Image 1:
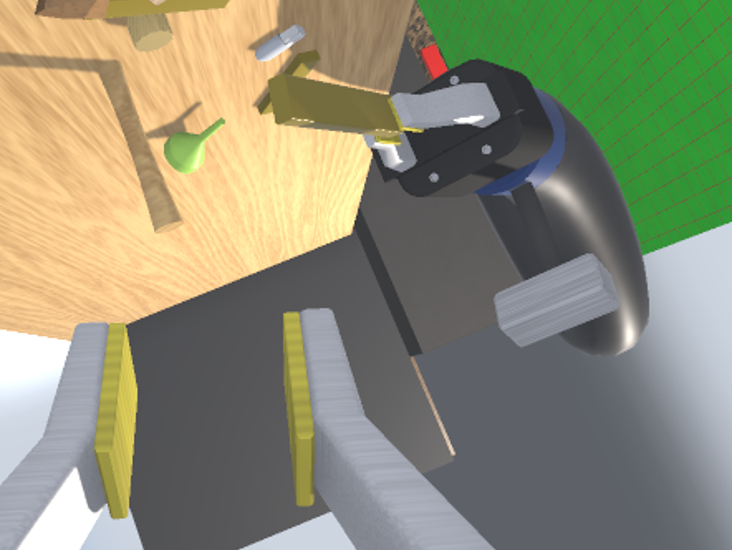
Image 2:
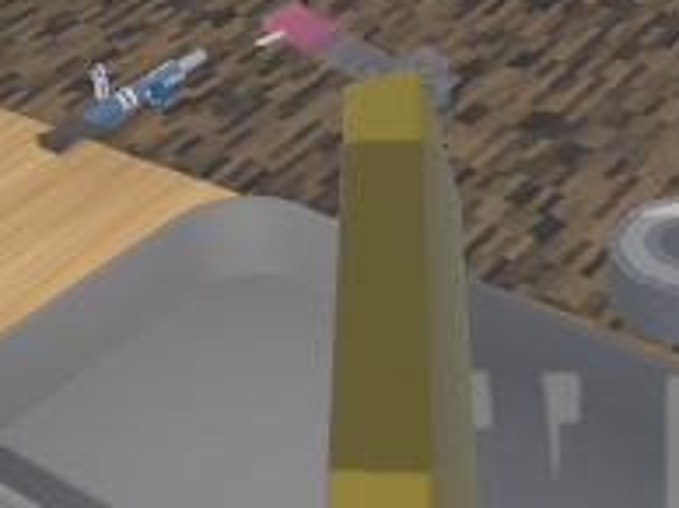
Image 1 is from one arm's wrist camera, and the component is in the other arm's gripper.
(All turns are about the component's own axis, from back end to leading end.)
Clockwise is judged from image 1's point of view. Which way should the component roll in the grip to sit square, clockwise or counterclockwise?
Counterclockwise
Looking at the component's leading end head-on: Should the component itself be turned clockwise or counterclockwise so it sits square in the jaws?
Counterclockwise
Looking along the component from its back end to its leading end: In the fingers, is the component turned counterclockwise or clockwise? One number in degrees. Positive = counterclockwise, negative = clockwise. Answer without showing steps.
12
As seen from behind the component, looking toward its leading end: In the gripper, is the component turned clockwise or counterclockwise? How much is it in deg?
12° counterclockwise
